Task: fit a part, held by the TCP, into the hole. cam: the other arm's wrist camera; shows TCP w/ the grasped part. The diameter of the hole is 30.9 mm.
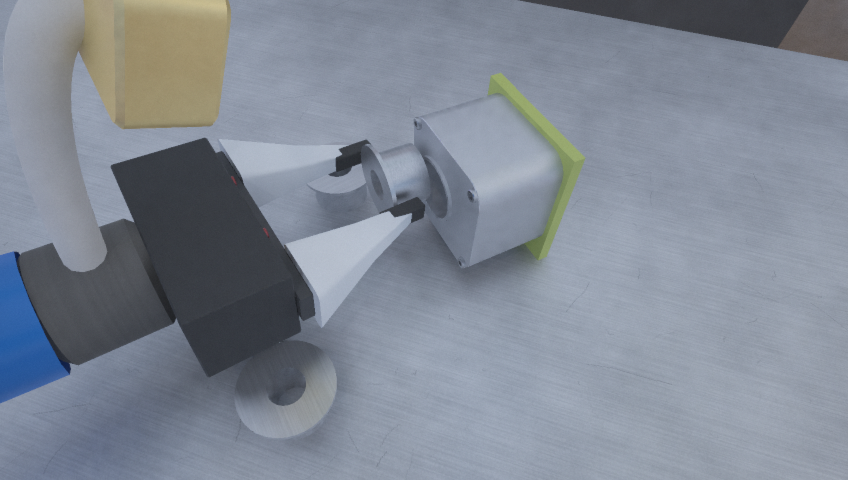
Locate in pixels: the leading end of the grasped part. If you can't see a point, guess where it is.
[416, 171]

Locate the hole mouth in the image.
[432, 189]

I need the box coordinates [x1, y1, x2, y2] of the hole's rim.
[418, 159, 447, 218]

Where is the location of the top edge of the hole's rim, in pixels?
[422, 159]

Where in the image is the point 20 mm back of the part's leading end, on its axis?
[381, 183]

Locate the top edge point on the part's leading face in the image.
[407, 143]

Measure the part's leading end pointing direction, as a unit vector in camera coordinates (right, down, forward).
[0.89, -0.35, 0.30]

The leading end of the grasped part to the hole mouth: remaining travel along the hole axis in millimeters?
1.7 mm

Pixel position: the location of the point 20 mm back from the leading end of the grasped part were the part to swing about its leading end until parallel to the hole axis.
[381, 183]

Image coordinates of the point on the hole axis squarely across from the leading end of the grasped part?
[429, 190]

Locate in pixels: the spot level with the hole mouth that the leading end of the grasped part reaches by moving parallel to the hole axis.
[419, 170]

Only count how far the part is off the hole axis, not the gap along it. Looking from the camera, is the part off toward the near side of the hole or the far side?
Far side

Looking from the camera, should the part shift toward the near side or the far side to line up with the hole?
Near side

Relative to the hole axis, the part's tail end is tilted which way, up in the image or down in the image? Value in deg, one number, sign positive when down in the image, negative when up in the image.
0

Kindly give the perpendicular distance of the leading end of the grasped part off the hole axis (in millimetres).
13.9 mm
